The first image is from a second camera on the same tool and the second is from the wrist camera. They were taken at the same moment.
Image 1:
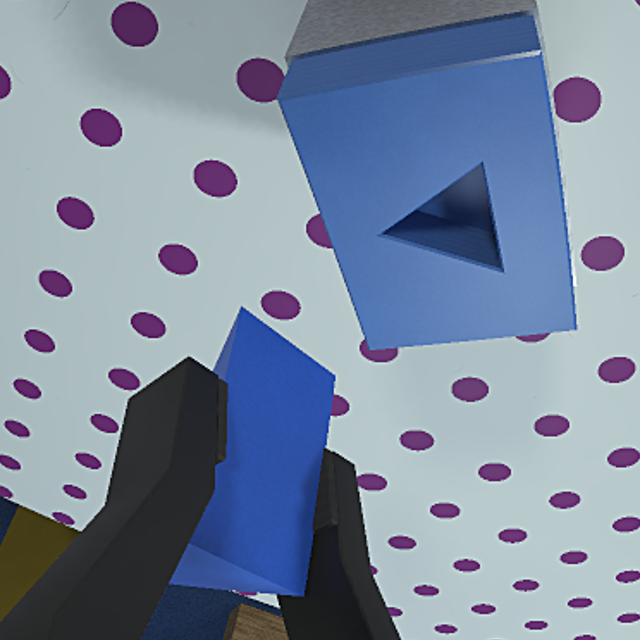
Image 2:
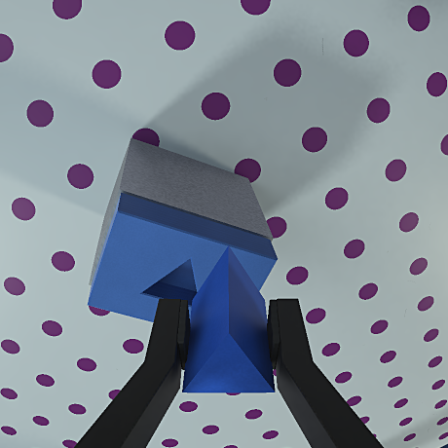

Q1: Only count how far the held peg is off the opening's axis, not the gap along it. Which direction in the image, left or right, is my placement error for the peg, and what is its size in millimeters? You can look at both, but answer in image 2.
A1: Right, 21.8 mm

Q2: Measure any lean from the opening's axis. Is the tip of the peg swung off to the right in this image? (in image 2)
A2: Yes.

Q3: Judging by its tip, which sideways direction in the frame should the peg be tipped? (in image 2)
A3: Left

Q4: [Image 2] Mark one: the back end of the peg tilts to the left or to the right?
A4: left

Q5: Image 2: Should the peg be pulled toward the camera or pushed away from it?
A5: pushed

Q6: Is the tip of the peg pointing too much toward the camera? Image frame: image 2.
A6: No

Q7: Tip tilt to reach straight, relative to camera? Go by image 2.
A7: 4° toward the camera.

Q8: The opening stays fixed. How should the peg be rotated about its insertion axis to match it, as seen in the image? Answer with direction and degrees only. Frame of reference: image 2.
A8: clockwise 23 degrees

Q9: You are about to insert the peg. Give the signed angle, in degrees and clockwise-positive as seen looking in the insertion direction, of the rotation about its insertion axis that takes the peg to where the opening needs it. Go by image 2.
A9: +23°
